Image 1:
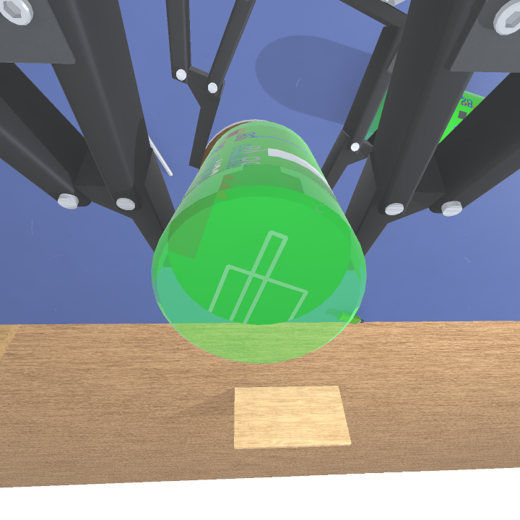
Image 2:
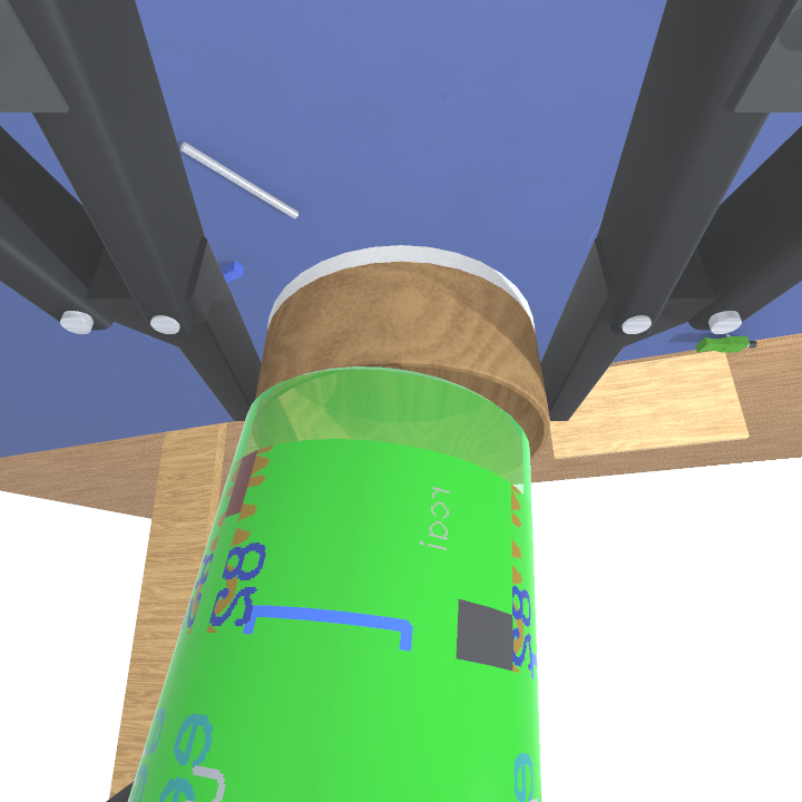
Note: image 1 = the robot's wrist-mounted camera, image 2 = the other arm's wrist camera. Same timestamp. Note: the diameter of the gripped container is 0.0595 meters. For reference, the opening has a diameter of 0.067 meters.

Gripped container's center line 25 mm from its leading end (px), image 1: [260, 196]
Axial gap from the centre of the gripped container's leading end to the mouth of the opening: 4.8 mm
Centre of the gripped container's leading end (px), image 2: [387, 442]
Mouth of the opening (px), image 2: [401, 445]
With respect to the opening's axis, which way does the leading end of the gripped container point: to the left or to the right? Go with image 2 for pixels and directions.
Right
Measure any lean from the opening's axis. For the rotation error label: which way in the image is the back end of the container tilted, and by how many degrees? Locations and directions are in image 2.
Left, 6.0°
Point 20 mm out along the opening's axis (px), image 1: [260, 212]
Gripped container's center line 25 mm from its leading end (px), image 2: [372, 559]
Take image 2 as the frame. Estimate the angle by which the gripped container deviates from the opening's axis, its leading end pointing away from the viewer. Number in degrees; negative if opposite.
1.6
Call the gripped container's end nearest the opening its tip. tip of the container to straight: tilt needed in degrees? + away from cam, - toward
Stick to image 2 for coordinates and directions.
-1.6°
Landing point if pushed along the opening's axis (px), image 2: [388, 423]
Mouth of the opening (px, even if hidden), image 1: [257, 196]
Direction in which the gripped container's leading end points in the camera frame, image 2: [0.10, -0.84, 0.53]
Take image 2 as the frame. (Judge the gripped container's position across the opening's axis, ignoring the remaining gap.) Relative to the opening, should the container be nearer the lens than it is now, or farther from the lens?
Farther
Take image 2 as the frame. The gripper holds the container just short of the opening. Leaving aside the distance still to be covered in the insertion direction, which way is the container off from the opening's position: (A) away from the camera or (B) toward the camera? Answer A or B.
B
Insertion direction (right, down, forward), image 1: [-0.08, -0.57, 0.82]
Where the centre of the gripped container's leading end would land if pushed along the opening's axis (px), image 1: [259, 176]
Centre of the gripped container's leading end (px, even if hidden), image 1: [260, 179]
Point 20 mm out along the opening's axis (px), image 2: [401, 527]
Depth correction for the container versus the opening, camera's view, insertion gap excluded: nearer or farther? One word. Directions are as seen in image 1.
farther
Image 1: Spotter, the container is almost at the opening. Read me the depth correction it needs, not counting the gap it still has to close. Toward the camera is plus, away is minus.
-11.0 mm
